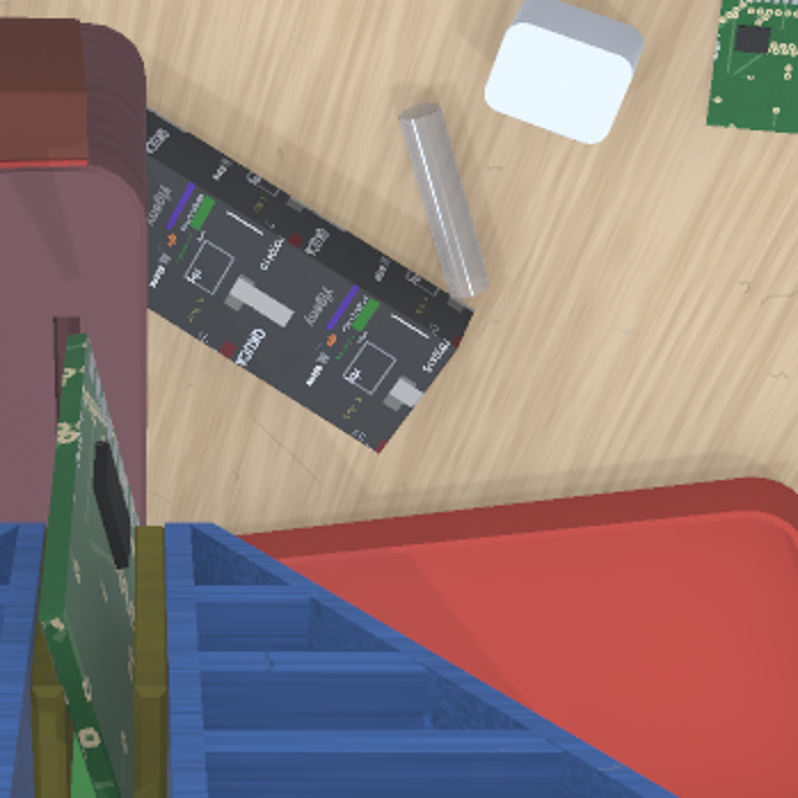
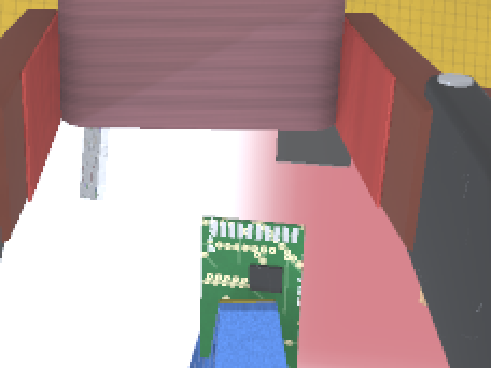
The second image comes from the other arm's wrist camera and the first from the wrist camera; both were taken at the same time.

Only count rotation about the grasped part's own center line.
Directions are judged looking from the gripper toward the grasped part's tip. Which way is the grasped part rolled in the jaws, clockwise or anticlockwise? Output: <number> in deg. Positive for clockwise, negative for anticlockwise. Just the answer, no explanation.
-13
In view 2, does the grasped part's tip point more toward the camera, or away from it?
Toward
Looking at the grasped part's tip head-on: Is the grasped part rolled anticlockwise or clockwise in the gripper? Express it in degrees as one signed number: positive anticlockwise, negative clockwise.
-13
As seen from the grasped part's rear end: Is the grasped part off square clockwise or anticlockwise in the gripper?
Anticlockwise
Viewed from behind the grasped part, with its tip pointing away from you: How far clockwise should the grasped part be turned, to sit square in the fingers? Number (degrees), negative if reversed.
+13
